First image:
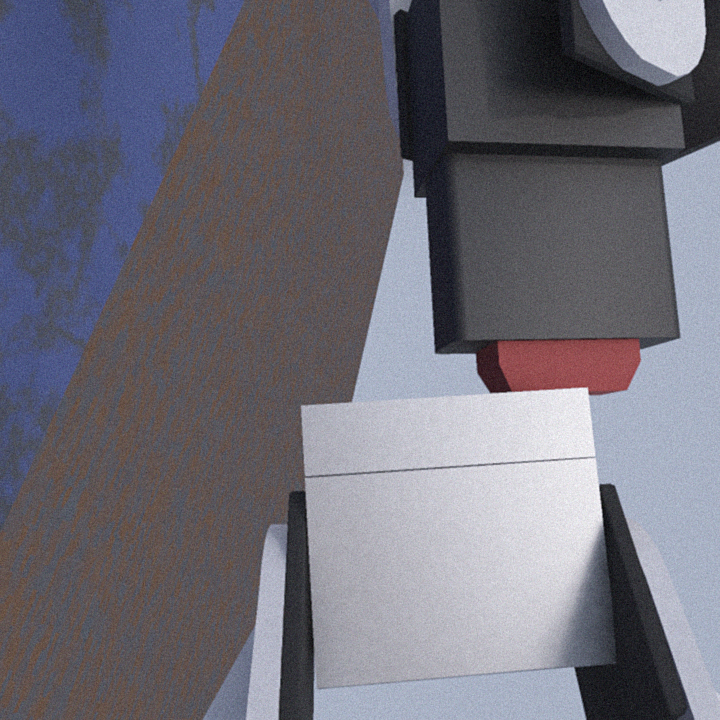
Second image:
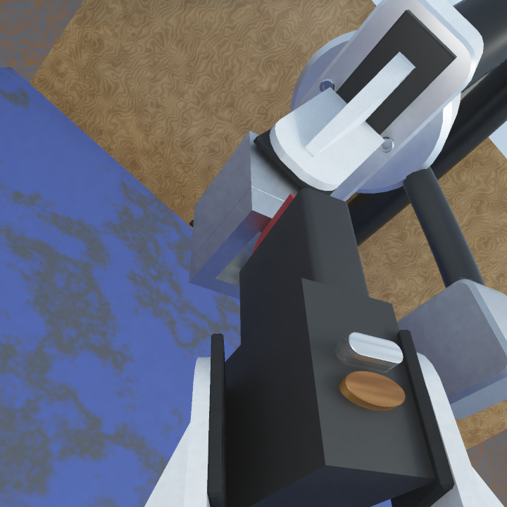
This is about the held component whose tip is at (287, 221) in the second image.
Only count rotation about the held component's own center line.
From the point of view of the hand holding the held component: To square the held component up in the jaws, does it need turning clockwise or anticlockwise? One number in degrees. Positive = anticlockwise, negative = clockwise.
+25
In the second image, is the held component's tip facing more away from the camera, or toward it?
Away
